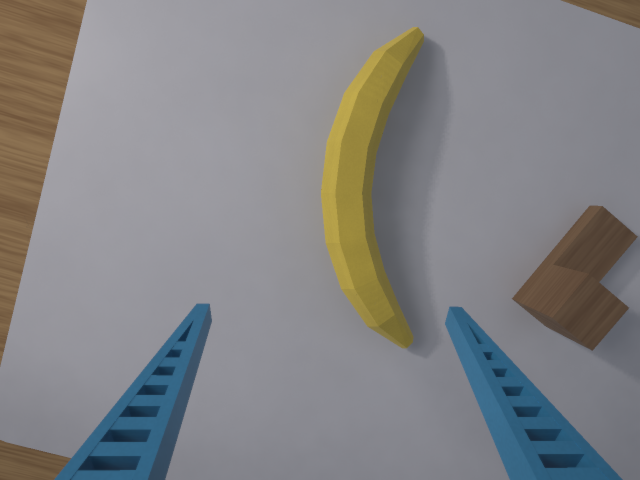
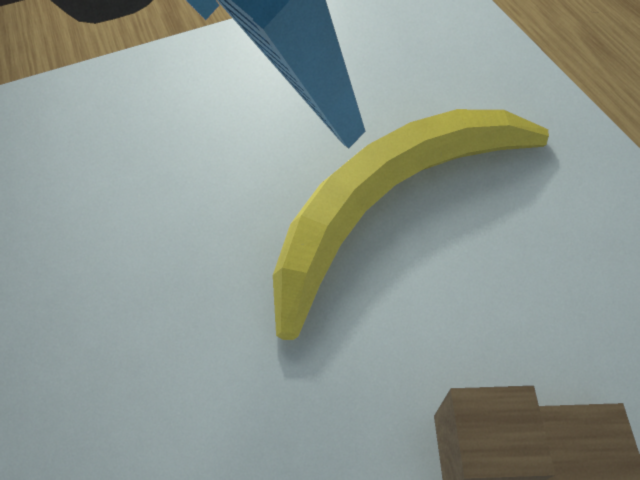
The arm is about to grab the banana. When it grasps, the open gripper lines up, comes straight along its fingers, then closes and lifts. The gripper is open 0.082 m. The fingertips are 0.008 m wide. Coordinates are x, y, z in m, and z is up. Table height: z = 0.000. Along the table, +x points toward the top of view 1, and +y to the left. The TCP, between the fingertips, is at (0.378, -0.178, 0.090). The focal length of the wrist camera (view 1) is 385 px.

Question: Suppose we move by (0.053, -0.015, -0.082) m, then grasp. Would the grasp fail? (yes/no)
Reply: no

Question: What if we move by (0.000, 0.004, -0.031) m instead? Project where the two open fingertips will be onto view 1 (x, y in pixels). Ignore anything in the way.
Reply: (219, 291) and (411, 294)

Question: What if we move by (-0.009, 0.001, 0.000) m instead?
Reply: (209, 337) and (444, 340)

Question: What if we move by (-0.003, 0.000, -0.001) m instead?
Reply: (211, 320) and (446, 323)

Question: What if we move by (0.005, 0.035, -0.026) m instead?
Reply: (139, 283) and (341, 287)

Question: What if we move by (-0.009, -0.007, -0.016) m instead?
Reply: (238, 322) and (447, 324)

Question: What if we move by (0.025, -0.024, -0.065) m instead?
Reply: (288, 226) and (448, 230)

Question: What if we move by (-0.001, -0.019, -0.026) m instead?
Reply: (273, 295) and (469, 298)

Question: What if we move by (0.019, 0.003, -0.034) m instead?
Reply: (221, 244) and (412, 248)
